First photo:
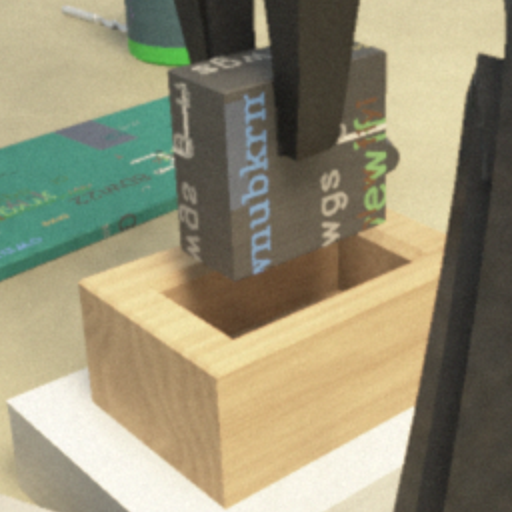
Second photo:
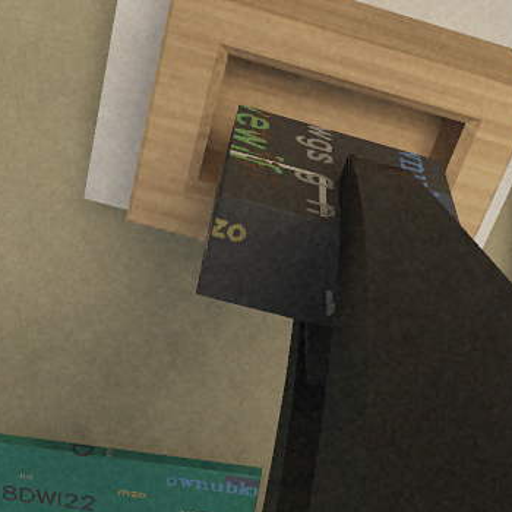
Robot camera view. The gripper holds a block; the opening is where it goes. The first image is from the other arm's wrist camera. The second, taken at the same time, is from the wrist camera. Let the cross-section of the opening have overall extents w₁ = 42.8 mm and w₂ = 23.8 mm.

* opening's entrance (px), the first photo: (291, 268)
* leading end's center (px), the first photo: (286, 237)
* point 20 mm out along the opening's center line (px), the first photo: (288, 170)
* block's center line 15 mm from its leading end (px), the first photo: (284, 163)
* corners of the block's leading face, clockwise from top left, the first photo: (180, 251), (331, 197), (386, 223), (234, 283)
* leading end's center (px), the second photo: (327, 176)
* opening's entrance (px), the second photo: (328, 156)
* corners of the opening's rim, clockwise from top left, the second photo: (227, 57), (467, 127), (418, 244), (196, 184)
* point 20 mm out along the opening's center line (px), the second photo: (330, 206)
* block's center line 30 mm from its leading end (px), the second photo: (330, 261)
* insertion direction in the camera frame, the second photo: [0.03, -0.57, 0.82]
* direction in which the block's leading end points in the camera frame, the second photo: [0.02, -0.57, 0.82]
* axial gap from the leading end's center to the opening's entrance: 6.1 mm
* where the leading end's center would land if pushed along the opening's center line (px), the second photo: (326, 162)
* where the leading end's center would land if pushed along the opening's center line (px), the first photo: (287, 266)
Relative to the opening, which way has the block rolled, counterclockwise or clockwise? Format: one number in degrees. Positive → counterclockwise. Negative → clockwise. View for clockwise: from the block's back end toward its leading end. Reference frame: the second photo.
0
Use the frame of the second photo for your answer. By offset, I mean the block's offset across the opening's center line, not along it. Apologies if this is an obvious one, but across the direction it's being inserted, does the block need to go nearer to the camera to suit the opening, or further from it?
nearer
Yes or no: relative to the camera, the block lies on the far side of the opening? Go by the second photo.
Yes
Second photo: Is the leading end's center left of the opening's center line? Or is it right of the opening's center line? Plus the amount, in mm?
left, 0.4 mm
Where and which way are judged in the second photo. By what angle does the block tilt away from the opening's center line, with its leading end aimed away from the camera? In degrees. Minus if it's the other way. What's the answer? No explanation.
0
